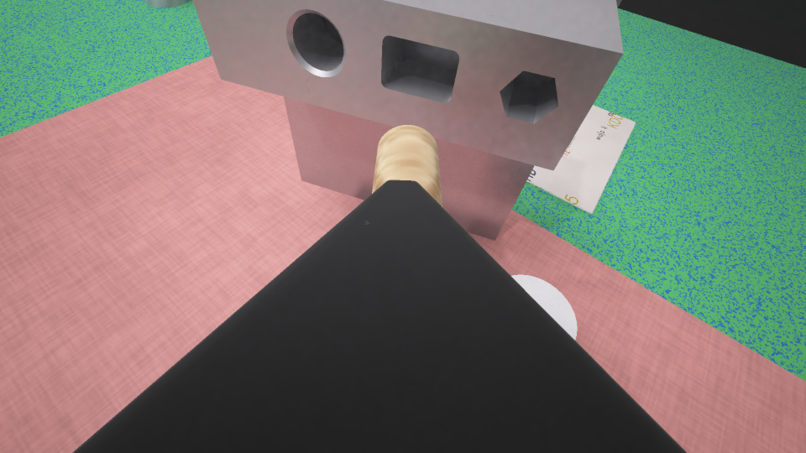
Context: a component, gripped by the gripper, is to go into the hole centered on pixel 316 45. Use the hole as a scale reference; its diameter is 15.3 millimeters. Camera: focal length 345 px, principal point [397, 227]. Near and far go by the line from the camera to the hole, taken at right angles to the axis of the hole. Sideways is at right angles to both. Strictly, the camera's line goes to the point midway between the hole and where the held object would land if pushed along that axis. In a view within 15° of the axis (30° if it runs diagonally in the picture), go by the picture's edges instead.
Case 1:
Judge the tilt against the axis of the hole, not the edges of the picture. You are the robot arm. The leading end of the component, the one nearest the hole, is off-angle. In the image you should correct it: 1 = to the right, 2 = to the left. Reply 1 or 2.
1
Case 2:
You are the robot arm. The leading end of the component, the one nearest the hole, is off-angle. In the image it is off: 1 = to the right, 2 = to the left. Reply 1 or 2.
2
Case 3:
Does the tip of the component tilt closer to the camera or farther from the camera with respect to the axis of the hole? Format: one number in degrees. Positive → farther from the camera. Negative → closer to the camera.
14
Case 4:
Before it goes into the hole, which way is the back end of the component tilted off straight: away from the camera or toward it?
The back end is tilted 14° toward the camera.
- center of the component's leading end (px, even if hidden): [407, 147]
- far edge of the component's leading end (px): [394, 162]
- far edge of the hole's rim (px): [306, 65]
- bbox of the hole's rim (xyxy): [290, 14, 341, 73]
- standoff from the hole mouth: 18.3 mm
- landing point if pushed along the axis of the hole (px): [427, 108]
